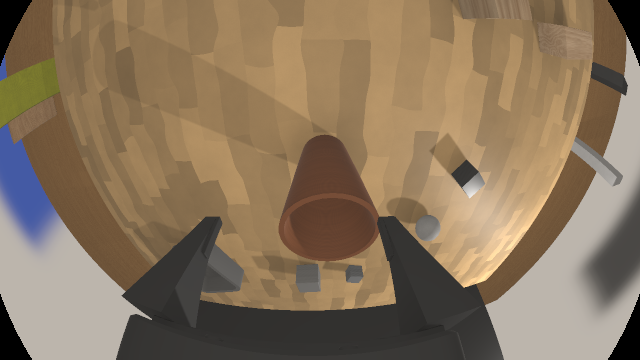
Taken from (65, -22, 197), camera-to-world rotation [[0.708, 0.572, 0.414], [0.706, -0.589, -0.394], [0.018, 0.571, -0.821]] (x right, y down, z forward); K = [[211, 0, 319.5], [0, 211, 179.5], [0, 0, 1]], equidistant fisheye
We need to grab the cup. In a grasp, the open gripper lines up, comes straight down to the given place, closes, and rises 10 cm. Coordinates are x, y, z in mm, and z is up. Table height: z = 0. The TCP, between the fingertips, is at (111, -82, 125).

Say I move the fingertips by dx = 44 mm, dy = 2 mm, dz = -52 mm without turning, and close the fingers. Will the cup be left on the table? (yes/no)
yes

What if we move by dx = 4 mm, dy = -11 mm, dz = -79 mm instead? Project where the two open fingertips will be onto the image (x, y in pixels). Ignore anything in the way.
(251, 162) and (347, 160)

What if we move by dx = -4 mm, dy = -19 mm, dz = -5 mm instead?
(205, 225) and (343, 228)
